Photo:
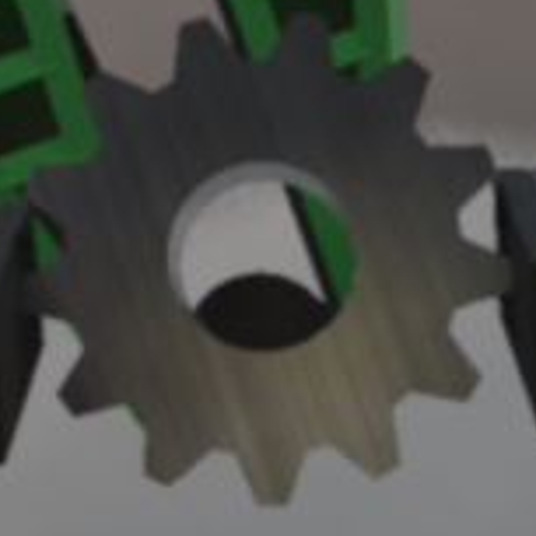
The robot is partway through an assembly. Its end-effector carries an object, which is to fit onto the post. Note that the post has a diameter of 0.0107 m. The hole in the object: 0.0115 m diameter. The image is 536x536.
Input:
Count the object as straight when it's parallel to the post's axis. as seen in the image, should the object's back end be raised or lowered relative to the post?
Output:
it should be raised.

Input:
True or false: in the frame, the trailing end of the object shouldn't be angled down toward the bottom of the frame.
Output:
True

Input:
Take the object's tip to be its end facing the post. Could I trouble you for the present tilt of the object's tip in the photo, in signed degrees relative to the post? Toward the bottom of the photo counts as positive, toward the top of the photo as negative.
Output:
-2°

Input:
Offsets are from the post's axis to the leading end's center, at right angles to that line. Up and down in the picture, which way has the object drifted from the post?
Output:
Up

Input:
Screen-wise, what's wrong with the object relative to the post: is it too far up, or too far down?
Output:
It's too far up on the screen.

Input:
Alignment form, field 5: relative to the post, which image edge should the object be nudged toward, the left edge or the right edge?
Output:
Left edge

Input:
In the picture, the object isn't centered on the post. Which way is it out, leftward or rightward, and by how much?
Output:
Rightward, 0.8 mm

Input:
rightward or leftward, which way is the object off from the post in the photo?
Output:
rightward
